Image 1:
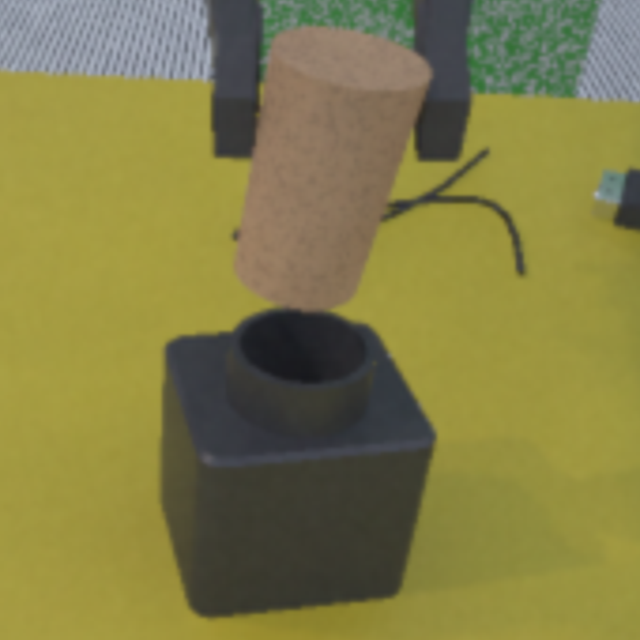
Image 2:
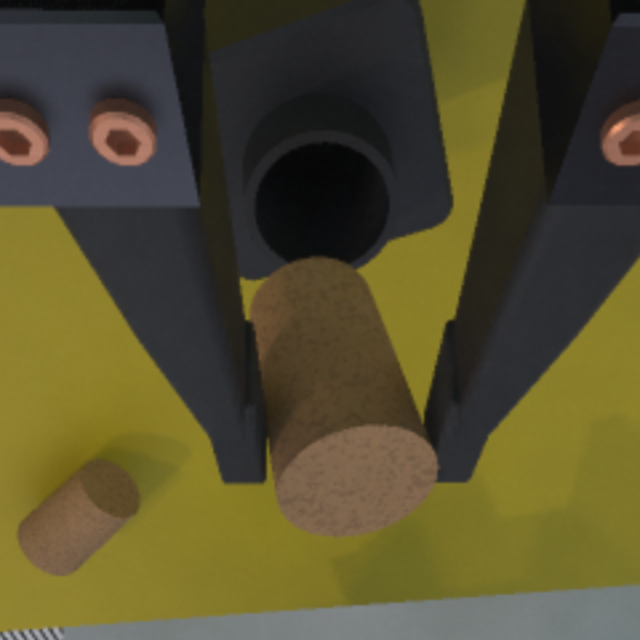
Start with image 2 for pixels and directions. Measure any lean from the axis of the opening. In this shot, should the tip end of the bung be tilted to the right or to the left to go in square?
It should be tilted to the right.

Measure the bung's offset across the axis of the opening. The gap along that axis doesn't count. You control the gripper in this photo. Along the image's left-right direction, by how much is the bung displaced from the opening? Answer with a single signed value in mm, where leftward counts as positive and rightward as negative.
+4 mm

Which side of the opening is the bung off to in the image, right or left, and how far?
Left, 4 mm

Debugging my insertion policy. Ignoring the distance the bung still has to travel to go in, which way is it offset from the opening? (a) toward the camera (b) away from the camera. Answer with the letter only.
b

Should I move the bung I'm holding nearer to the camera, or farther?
I should move it nearer.
